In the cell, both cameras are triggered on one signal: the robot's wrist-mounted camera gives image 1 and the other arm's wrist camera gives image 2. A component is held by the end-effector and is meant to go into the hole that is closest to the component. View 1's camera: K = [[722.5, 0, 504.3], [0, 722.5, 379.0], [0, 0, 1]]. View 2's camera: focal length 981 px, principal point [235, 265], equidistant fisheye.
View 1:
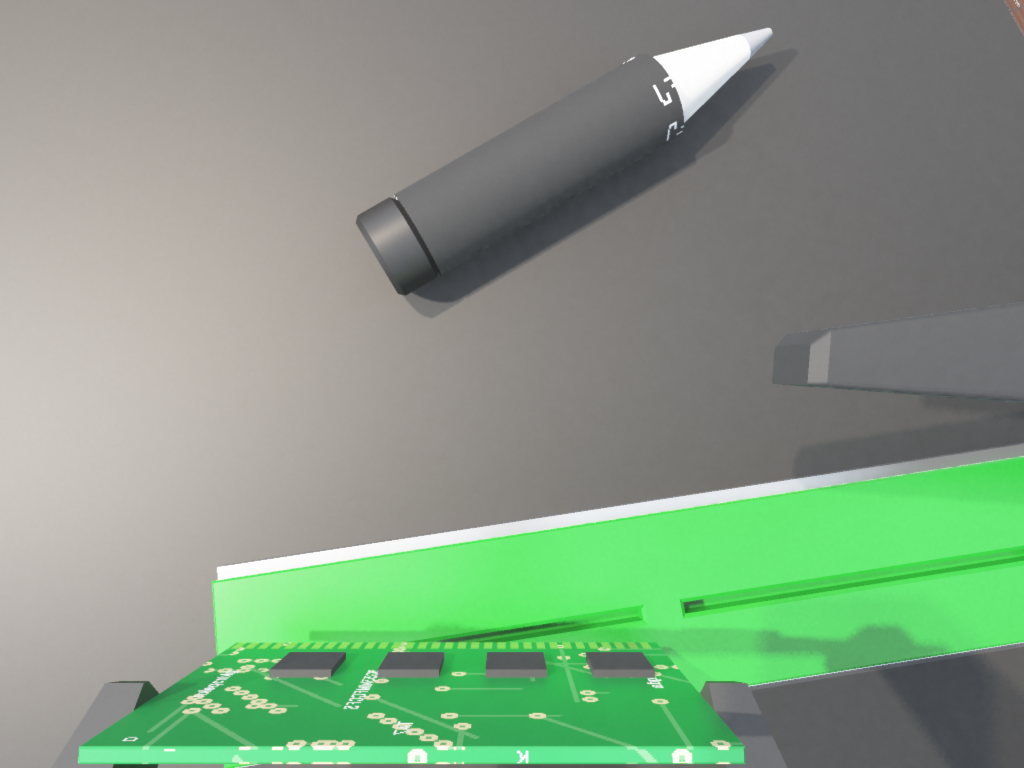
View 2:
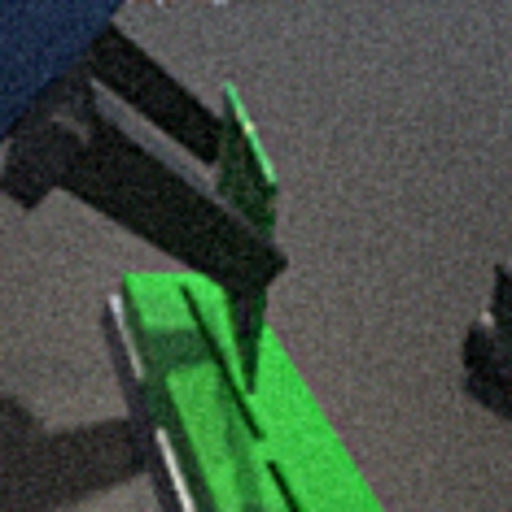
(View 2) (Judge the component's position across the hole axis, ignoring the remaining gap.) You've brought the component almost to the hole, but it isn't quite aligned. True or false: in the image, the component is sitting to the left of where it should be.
False

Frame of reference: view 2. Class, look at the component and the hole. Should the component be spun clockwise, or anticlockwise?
anticlockwise

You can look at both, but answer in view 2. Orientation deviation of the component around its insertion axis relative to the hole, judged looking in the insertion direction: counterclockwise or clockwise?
clockwise

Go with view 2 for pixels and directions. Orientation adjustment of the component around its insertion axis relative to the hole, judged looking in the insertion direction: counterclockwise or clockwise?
counterclockwise

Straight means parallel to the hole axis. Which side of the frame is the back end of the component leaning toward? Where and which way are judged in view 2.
Left

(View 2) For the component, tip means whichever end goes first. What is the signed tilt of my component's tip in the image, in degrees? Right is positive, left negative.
4°
